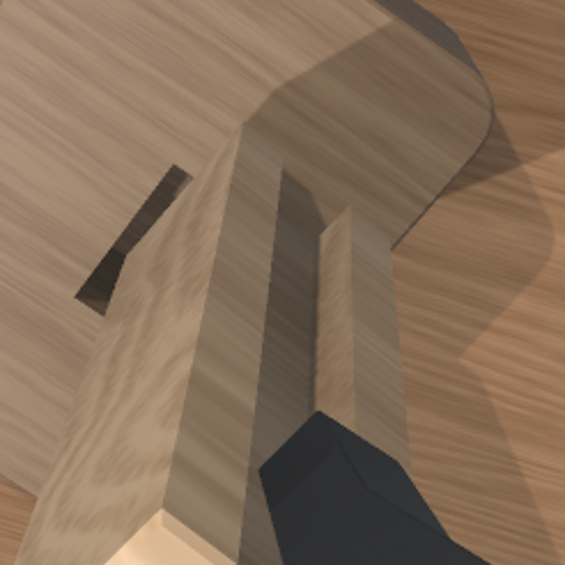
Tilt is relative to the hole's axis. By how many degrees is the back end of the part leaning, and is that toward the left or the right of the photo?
3°, toward the left.
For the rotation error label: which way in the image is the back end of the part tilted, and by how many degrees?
Left, 3°
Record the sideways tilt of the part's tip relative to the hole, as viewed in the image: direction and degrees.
Right, 3°
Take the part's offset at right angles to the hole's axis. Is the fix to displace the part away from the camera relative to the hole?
Yes
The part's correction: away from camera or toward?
Away from the camera.
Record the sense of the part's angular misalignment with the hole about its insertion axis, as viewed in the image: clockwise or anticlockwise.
clockwise
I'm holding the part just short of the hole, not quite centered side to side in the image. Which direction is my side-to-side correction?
Leftward.
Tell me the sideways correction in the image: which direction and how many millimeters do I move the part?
Left, 10.8 mm
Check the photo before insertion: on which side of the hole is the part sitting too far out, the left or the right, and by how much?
The right, 10.8 mm
